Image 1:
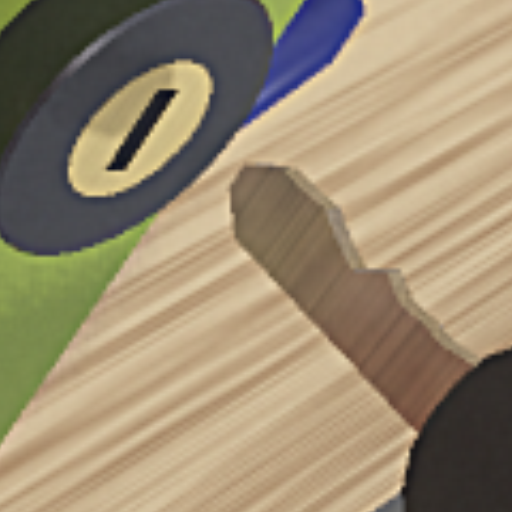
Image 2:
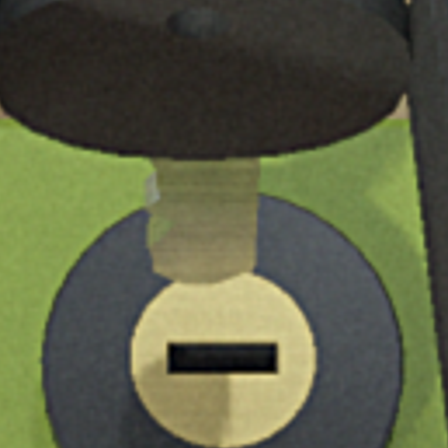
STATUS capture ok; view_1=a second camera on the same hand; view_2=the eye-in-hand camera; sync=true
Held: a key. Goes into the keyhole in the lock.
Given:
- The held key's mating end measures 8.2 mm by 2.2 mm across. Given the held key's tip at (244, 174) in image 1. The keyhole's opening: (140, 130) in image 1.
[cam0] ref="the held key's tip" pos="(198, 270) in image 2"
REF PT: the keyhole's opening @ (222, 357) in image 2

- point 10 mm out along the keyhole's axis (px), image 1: (221, 216)
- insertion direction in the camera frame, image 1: [-0.68, -0.72, 0.15]
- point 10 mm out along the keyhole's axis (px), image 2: (224, 314)
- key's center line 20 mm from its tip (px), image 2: (198, 168)
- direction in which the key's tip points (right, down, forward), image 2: [0.00, 0.43, 0.90]
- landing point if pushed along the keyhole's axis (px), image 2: (198, 303)
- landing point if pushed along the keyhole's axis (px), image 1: (185, 112)
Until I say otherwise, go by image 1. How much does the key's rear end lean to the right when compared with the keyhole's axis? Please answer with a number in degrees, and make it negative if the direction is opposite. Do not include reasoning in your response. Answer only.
0
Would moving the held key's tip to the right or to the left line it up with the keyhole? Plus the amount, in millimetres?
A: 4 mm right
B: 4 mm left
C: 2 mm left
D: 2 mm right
B
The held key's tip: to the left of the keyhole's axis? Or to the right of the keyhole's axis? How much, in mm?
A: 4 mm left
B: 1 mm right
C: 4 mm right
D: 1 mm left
C
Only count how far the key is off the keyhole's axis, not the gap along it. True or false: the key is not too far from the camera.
False
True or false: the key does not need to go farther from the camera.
True
